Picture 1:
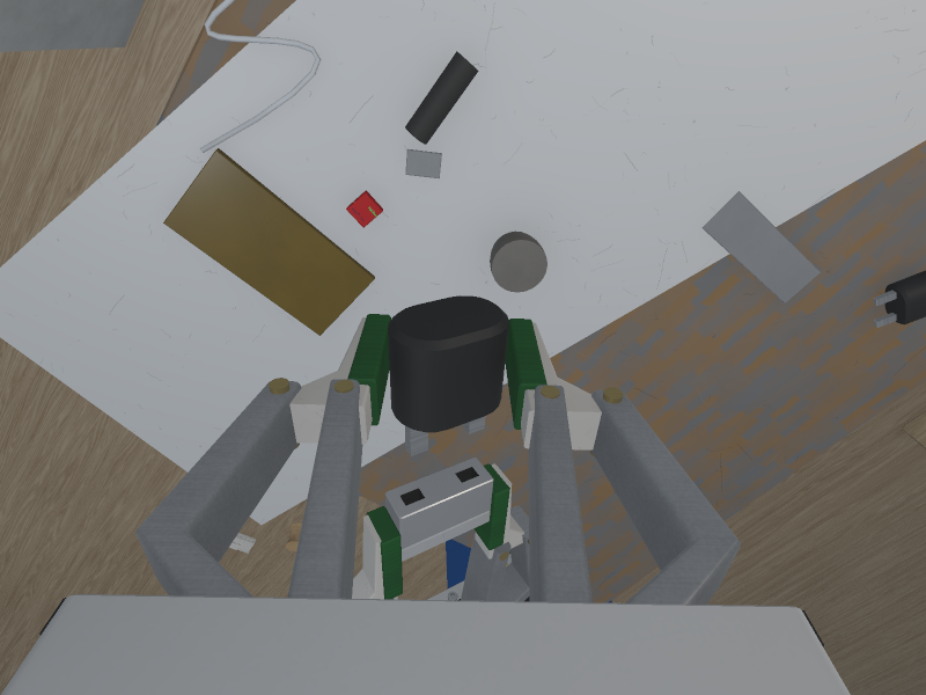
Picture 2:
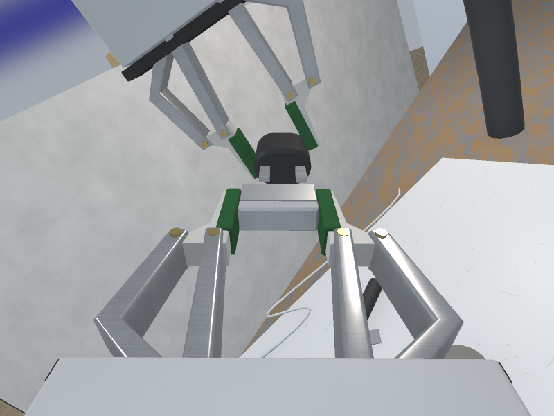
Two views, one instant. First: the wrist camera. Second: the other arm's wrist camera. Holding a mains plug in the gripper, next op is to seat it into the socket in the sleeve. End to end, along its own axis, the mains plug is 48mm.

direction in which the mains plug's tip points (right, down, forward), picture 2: [-0.01, 0.54, -0.84]
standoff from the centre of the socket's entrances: 19.6 mm
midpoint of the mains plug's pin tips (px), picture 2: [282, 179]
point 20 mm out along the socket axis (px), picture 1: [441, 443]
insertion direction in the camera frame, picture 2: [-0.01, 0.54, -0.84]
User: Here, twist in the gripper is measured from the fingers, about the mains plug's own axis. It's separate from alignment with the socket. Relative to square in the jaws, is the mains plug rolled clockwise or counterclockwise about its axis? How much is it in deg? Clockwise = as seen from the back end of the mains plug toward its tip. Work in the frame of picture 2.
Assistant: counterclockwise, 30 degrees
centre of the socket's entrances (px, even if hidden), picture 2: [278, 194]
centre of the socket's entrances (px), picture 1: [440, 485]
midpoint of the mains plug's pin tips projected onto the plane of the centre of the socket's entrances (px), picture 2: [283, 197]
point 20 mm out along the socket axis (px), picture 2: [278, 177]
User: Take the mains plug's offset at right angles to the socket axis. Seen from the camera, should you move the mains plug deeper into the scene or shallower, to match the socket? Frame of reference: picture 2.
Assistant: Shallower
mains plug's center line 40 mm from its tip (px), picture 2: [282, 153]
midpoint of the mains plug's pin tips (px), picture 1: [446, 439]
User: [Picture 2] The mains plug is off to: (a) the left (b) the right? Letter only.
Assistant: b
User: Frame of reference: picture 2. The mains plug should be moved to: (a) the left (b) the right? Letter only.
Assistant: a
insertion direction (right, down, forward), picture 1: [-0.04, 0.84, 0.54]
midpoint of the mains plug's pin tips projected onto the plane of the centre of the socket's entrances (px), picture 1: [444, 480]
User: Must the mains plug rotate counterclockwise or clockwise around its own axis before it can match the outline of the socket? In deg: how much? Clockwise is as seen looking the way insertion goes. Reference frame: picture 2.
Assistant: clockwise, 1 degree
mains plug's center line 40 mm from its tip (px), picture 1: [449, 339]
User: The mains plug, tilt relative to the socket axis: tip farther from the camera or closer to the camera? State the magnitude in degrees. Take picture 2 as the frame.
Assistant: 0 degrees
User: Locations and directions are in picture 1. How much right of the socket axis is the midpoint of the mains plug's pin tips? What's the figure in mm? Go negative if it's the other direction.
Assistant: +1.5
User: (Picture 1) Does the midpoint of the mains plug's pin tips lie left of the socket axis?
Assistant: no
